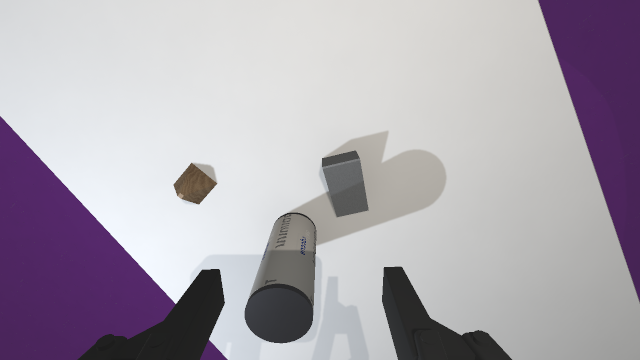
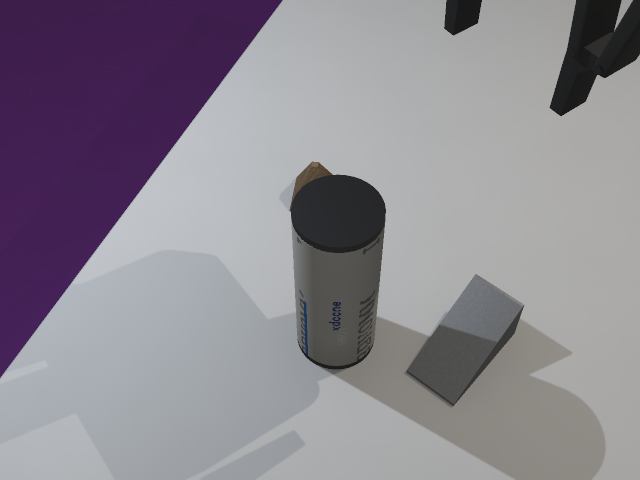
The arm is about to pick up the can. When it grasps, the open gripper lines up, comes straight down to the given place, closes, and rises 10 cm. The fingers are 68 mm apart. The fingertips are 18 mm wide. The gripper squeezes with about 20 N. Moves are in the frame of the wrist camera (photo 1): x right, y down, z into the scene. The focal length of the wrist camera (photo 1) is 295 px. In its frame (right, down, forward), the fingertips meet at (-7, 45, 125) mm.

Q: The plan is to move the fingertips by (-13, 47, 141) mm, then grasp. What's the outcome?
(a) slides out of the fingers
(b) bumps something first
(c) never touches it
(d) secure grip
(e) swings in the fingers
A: b

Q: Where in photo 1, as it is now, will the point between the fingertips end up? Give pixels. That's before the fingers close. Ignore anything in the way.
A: (297, 282)
